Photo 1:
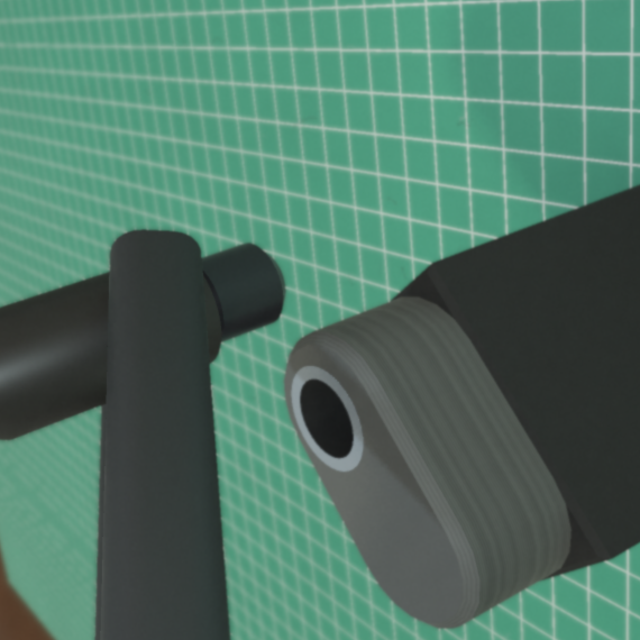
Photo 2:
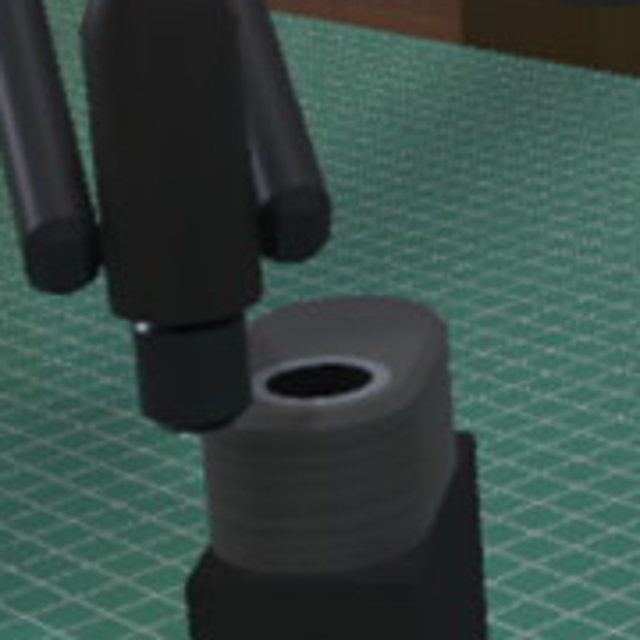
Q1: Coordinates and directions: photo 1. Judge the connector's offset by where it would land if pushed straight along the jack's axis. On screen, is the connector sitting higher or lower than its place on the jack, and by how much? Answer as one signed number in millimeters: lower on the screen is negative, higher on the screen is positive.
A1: +22 mm

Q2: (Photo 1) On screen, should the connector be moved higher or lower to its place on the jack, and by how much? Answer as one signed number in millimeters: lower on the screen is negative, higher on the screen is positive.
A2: -22 mm
